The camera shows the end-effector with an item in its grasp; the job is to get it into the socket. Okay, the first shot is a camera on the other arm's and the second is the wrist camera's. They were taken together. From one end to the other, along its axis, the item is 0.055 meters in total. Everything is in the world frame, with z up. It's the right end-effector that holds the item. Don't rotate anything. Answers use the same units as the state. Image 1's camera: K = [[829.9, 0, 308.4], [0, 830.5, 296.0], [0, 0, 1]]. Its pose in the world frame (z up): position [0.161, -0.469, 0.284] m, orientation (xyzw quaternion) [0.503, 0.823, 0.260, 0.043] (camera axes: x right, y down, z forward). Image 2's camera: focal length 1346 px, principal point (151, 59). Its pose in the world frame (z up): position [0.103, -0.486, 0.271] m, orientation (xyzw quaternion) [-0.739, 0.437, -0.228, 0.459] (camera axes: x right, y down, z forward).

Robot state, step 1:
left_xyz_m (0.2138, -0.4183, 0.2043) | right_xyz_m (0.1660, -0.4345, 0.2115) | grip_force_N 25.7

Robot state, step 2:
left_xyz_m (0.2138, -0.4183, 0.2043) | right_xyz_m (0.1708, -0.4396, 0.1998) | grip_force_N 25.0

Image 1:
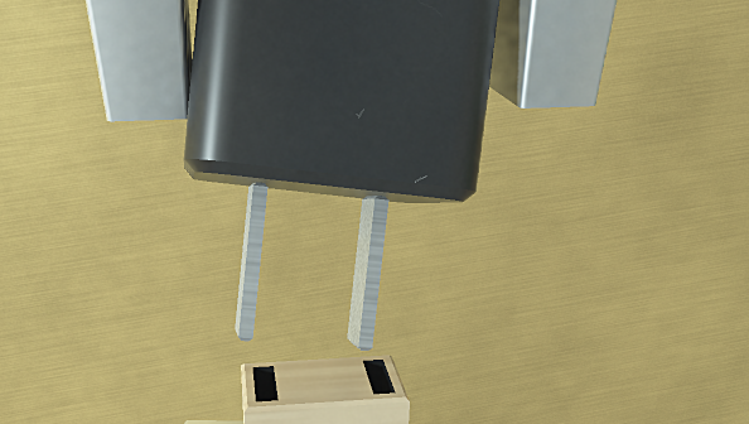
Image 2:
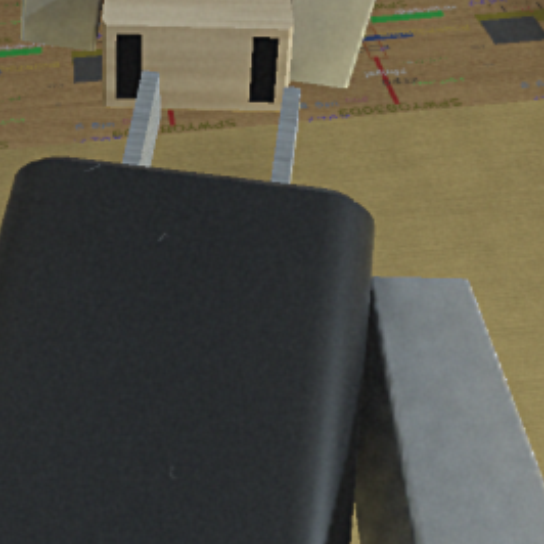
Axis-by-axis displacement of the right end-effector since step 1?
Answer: (0.0048, -0.0051, -0.0117)
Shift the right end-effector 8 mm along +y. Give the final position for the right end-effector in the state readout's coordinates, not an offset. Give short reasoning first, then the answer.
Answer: Now at (0.1708, -0.4396, 0.1998)
Move by (0.0000, 0.0080, 0.0000)
x: 0.1708 + 0.0000 = 0.1708
y: -0.4396 + 0.0080 = -0.4316
z: 0.1998 + 0.0000 = 0.1998
Answer: (0.1708, -0.4316, 0.1998)
